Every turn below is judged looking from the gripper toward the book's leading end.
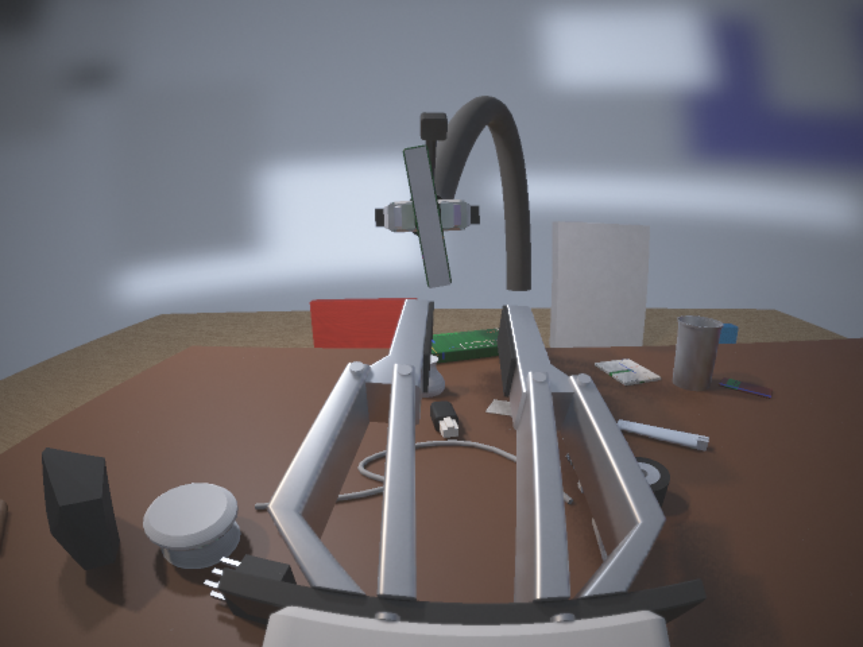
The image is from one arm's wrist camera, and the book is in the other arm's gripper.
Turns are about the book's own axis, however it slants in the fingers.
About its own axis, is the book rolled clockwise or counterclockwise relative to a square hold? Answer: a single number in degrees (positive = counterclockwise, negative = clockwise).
-8
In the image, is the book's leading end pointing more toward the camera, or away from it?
toward
